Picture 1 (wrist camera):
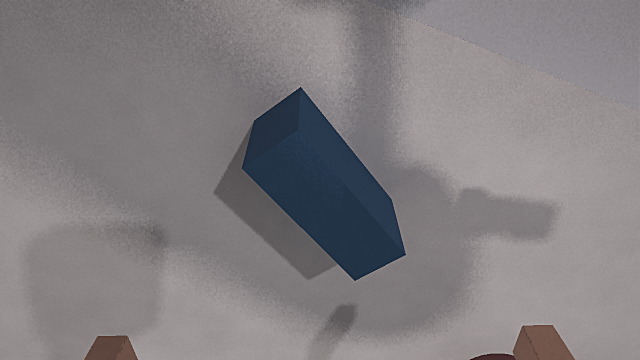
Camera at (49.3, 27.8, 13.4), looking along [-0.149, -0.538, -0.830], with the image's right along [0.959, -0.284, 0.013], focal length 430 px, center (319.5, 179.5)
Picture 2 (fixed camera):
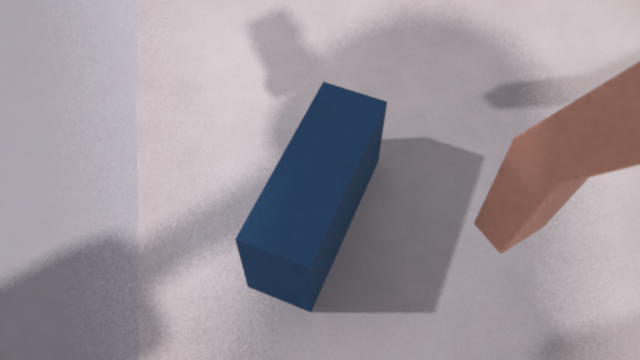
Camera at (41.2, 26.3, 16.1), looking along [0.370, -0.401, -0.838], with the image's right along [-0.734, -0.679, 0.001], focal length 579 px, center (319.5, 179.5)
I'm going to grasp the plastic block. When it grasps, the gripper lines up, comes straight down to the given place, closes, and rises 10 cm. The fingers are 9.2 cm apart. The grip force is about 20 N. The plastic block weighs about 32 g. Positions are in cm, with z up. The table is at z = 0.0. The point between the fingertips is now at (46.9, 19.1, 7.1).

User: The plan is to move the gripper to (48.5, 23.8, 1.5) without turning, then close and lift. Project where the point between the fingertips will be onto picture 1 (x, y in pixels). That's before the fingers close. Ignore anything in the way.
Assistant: (328, 63)

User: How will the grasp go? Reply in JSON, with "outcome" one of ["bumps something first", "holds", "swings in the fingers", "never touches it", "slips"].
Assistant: {"outcome": "never touches it"}

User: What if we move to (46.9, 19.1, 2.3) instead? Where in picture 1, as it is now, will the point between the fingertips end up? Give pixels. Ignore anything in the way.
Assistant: (321, 218)
